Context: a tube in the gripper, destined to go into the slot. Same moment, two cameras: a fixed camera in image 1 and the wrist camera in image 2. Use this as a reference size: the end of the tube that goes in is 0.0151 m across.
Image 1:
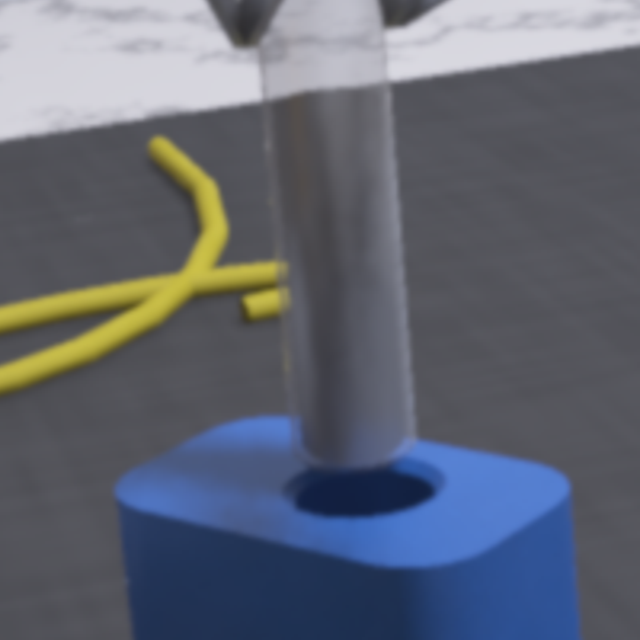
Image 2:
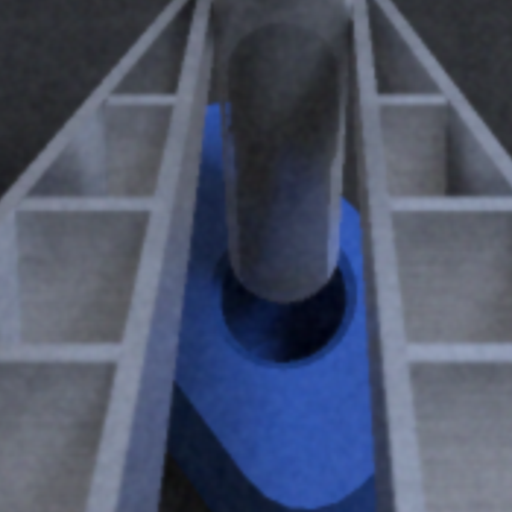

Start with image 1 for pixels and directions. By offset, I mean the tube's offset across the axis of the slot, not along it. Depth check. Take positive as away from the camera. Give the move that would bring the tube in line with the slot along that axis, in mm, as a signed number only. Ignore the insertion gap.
-4.4
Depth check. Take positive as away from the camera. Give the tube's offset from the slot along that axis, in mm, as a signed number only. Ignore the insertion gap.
+4.4
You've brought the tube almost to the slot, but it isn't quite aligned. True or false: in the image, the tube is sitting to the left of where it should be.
True
